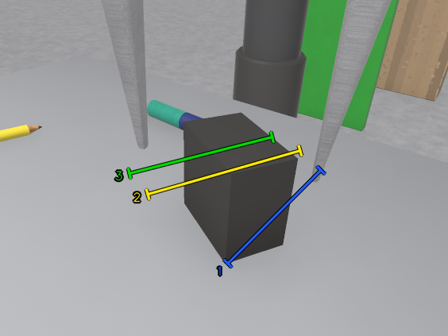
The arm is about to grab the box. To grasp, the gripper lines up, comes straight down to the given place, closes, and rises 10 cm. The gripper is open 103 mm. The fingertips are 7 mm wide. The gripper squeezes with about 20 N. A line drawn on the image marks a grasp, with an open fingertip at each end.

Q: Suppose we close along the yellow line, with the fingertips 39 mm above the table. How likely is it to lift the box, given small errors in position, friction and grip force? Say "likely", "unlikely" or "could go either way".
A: likely
